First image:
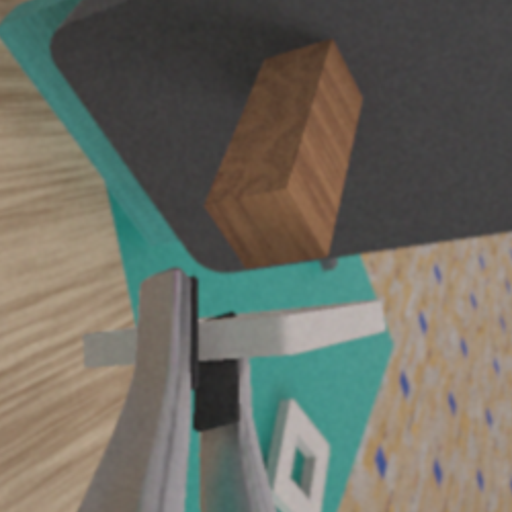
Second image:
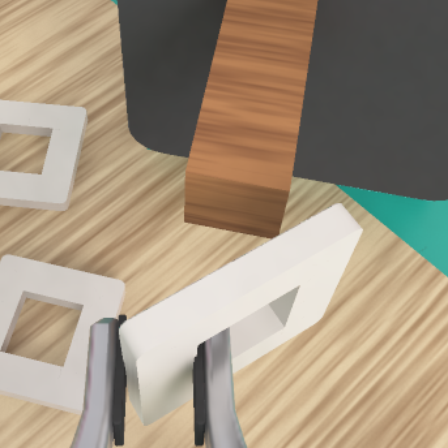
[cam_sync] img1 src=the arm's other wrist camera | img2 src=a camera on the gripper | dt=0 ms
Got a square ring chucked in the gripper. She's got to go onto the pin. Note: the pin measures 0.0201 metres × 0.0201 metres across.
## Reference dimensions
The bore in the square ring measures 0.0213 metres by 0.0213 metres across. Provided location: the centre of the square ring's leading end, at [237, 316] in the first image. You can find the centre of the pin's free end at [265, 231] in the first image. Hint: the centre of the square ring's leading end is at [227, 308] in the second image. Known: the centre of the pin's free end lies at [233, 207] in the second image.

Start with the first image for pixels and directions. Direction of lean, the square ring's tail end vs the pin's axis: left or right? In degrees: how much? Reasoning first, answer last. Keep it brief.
Leading end at [237, 316]
10 mm back along its center line: [243, 369]
If it were straight, that would be at [224, 359]
The difference has a component of 22.4 px right
At about 5.33 px/mm, that's 22.4 / 5.33 = 4.2 mm
Its tail end leans asin(4.2 / 10) = 25° that way, so its leading end points left
Final answer: 25 deg right
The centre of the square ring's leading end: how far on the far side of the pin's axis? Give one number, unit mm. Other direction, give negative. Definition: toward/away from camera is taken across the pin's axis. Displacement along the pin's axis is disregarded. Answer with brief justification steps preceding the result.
The first image: leading end at [237, 316], pin at [265, 231]
The second image: leading end at [227, 308], pin at [233, 207]
Let g be the gap along the axis, d the offset away from the first image's camera, and s the offset to the right in the first image
s ≈ -0.2 mm
In the first image it looks 17.4 mm out along the axis: 0.75 g + 0.67 d = 17.4
In the second image it looks 2.4 mm across the axis (right is positive): 0.8 d + 0.6 s = 2.4
Solving: g = 20.4 mm, d = 3.2 mm
Final answer: 3.2
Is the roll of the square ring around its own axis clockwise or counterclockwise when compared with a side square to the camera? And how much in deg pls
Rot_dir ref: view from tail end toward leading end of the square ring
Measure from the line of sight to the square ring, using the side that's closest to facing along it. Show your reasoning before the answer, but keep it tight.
Across its leading end, its midline runs from [148, 325] to [341, 305]
Square to the camera, that would run from [126, 328] to [349, 303]
So it's rolled about 31° counterclockwise
Final answer: 31 deg counterclockwise
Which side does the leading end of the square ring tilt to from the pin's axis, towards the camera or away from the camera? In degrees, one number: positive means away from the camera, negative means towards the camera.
-36
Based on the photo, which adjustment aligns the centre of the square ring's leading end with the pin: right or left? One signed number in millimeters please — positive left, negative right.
-0.2
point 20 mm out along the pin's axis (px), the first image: [242, 305]
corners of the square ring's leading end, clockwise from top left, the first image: [77, 334], [205, 317], [383, 299], [286, 314]
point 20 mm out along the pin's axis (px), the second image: [215, 299]
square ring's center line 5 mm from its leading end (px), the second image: [241, 330]
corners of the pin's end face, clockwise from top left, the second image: [185, 172], [289, 191], [277, 240], [184, 222]
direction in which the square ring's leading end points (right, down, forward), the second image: [-0.51, -0.71, 0.49]
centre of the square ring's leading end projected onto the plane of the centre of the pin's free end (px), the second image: [244, 214]
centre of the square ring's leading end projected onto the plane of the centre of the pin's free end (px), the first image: [261, 240]
